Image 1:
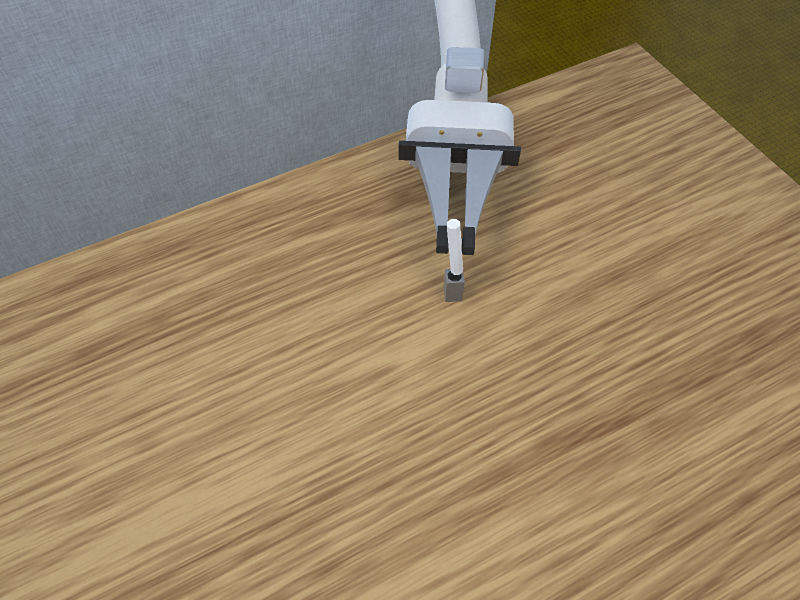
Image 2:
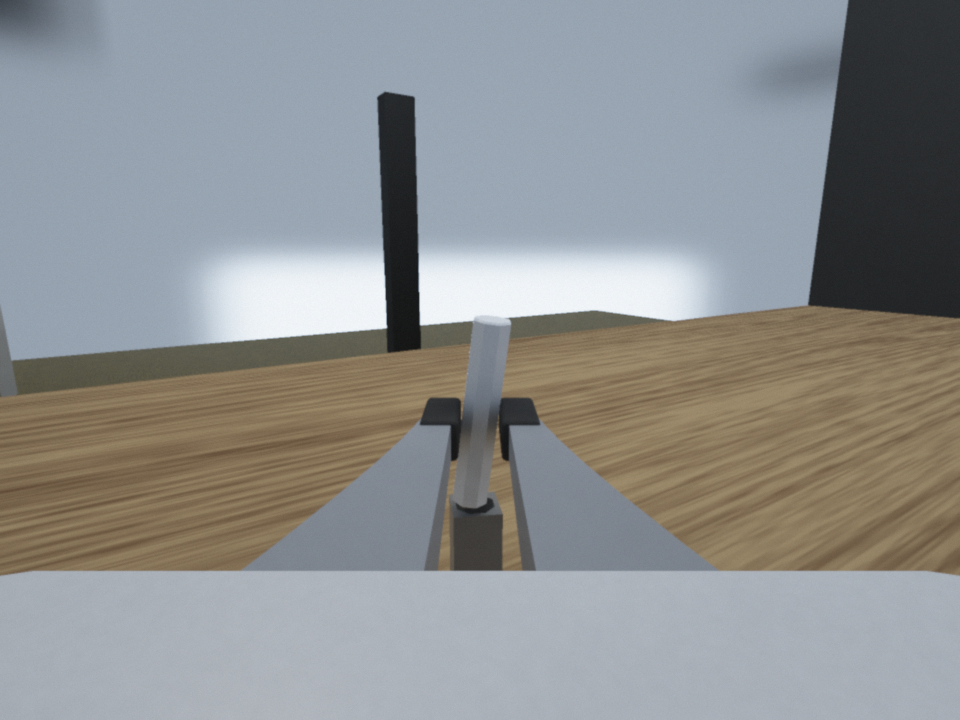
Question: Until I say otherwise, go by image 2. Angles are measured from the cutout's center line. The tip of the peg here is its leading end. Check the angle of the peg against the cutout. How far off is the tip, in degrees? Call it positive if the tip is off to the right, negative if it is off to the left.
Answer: -7°
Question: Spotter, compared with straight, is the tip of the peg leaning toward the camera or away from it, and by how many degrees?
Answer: Away from the camera, 4°
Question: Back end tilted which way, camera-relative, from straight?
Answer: Toward the camera.
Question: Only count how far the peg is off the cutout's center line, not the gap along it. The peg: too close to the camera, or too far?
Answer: Too close
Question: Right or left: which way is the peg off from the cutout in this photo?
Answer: It's off to the left.
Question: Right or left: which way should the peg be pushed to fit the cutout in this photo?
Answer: It should be pushed to the right.
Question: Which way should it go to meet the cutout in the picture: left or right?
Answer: Right
